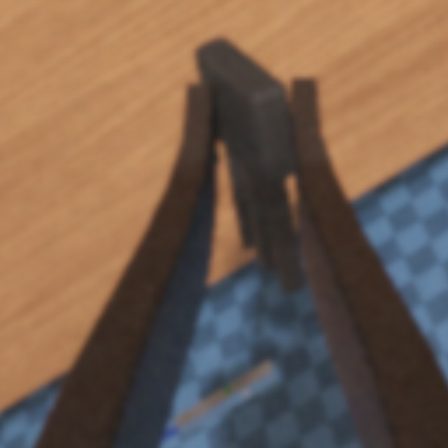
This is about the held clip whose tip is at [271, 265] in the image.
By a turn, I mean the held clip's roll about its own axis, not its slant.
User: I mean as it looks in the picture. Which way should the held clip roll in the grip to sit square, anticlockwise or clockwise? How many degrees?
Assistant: Clockwise, 28.9°
